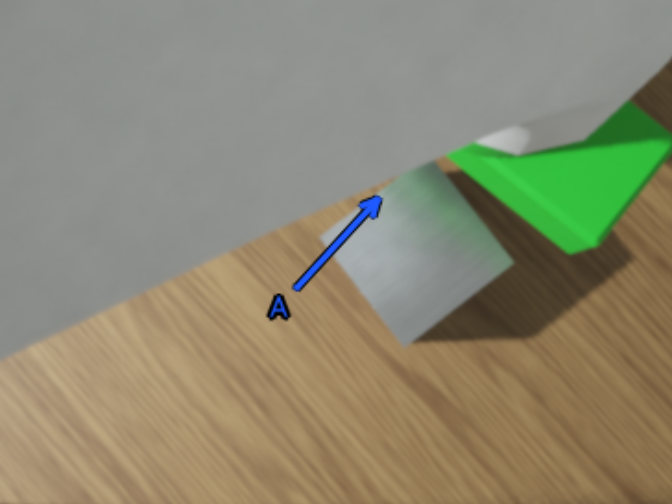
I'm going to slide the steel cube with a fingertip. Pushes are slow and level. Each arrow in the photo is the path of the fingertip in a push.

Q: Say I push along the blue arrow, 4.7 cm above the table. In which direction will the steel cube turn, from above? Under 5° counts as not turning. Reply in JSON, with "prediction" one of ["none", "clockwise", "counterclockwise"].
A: {"prediction": "clockwise"}
